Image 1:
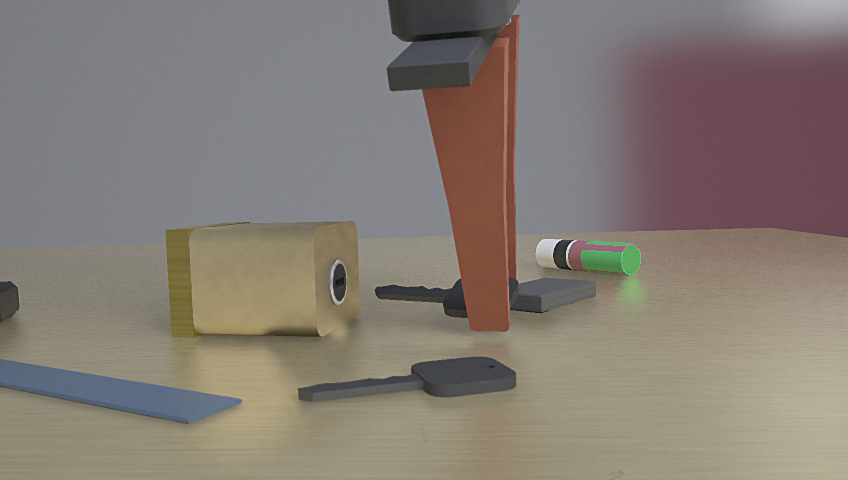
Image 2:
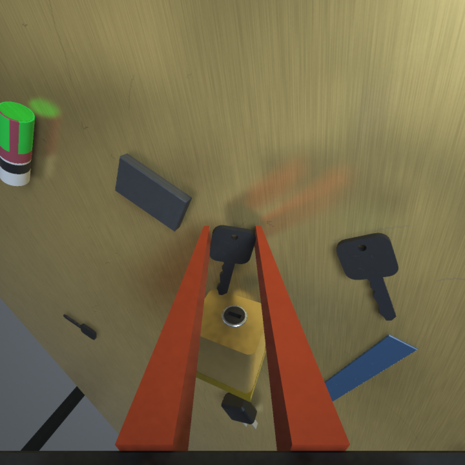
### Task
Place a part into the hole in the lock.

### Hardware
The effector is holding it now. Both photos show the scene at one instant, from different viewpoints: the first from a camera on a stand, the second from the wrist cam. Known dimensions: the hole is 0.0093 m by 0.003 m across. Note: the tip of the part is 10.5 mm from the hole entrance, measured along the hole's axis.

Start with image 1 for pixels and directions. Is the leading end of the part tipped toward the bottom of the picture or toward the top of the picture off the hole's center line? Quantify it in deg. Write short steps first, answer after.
Leading end at [376, 290]
50 mm back along its center line: [496, 297]
If it were straight, that would be at [502, 291]
The difference has a component of 5.9 px toward the bottom of the picture
At about 2.69 px/mm, that's 5.9 / 2.69 = 2.2 mm
Its back end leans asin(2.2 / 50) = 3° that way, so its leading end points toward the top of the picture
So: Up, 3°
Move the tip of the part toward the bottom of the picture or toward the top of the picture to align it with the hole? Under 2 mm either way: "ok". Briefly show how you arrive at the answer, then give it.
Leading end at [376, 290], hole at [339, 282]
Gap along the axis ≈ 10.5 mm
Pushed straight in, it lands at [351, 290]
Its miss has a component of 8.1 px toward the bottom of the picture
Scale that way ≈ 2.56 px/mm
Offset = 8.1 / 2.56 = 3.2 mm
So: Up
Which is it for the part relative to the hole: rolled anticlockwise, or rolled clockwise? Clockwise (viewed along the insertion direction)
Anticlockwise
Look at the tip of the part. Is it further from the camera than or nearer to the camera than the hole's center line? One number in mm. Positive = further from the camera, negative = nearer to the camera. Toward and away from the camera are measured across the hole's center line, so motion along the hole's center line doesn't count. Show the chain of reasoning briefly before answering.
Image 1: leading end at [376, 290], hole at [339, 282]
Image 2: leading end at [220, 293], hole at [234, 314]
Let g be the gap along the axis, d the offset away from image 1's camera, and s the offset downward in image 1
s ≈ 3.2 mm
In image 1 it looks 14.5 mm out along the axis: 0.94 g + 0.35 d = 14.5
In image 2 it looks -9.8 mm across the axis (right is positive): -0.86 d + 0.5 s = -9.8
Solving: g = 10.5 mm, d = 13.3 mm
So: 13.3
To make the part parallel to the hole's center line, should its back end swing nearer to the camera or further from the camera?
Further
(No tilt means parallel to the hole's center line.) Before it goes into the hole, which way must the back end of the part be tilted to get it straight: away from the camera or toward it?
The back end must be tilted 11° away from the camera.
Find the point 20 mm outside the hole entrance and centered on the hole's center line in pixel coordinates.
[390, 282]
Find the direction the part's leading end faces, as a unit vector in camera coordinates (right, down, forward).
[-0.91, -0.02, 0.41]
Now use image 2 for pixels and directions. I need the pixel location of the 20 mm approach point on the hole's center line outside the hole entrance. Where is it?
[234, 294]
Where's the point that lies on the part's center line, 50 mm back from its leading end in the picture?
[233, 237]
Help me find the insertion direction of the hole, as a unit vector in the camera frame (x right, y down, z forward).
[0.00, 0.83, 0.56]
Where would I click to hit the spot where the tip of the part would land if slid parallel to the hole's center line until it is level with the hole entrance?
[220, 303]
